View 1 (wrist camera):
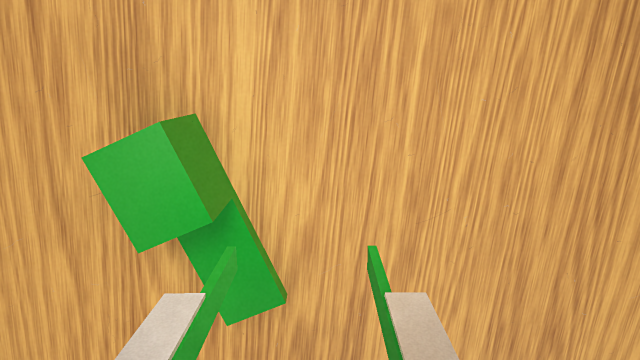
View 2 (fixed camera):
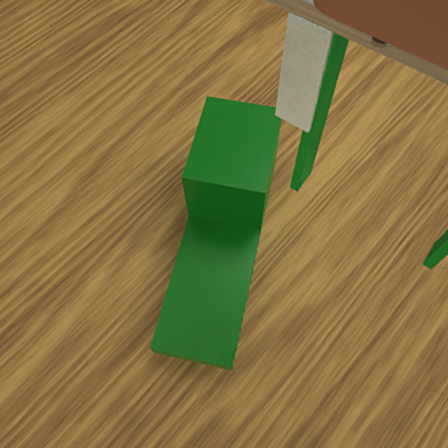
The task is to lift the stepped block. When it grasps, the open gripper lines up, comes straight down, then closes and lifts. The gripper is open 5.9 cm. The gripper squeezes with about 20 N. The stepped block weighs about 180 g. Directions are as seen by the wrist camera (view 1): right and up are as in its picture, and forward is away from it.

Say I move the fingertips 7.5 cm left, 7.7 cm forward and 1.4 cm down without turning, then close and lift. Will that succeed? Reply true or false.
false

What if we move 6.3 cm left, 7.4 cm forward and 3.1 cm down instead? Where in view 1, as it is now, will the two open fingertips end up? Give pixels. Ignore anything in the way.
(164, 283) and (255, 283)

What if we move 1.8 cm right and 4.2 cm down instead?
(276, 350) and (407, 350)

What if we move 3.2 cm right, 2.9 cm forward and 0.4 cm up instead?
(309, 238) and (421, 237)

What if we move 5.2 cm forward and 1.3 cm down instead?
(256, 262) and (356, 261)
